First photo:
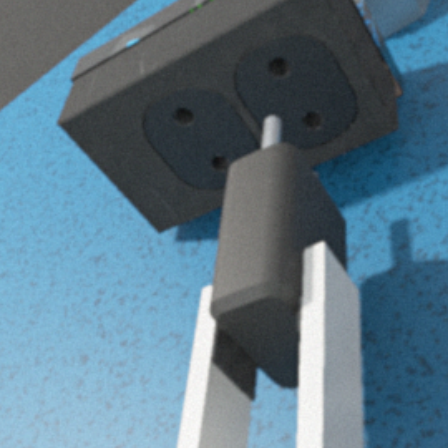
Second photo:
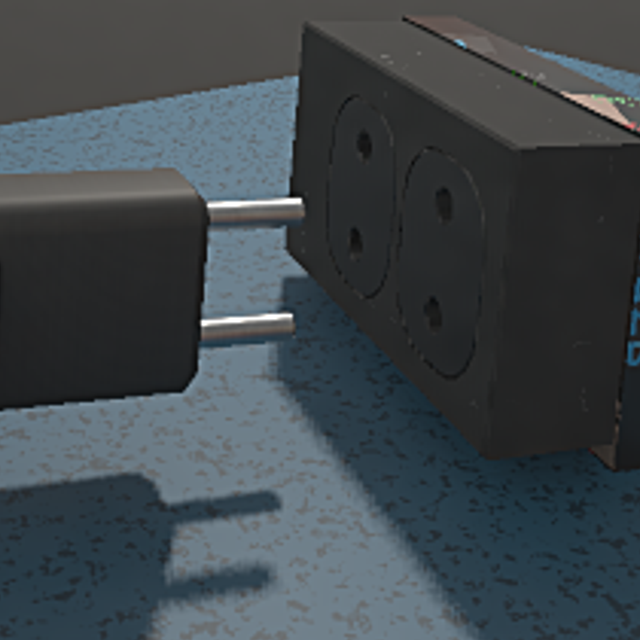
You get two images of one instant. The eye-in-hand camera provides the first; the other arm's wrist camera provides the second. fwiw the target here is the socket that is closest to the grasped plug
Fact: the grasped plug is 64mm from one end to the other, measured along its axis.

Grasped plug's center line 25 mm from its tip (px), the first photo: (288, 215)
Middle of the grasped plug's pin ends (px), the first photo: (292, 150)

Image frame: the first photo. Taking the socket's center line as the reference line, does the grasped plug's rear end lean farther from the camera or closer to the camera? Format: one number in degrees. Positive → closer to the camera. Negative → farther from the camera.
0.0
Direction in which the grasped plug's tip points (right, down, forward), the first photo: [0.06, -0.75, 0.66]
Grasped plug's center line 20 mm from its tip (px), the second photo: (175, 278)
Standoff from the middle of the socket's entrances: 25.2 mm
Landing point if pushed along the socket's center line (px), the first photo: (295, 95)
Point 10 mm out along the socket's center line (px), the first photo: (295, 116)

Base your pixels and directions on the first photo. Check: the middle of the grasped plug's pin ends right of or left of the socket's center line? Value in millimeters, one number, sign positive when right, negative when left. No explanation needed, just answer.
-0.2

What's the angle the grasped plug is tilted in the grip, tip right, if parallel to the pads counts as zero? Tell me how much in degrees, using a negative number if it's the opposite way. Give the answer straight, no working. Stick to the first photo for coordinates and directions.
0.0
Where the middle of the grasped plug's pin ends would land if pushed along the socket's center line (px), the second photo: (437, 260)
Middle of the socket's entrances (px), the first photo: (296, 95)
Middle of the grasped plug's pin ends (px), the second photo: (296, 269)

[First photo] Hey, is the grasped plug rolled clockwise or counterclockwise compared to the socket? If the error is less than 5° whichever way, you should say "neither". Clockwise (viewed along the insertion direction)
neither
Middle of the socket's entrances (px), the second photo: (438, 260)
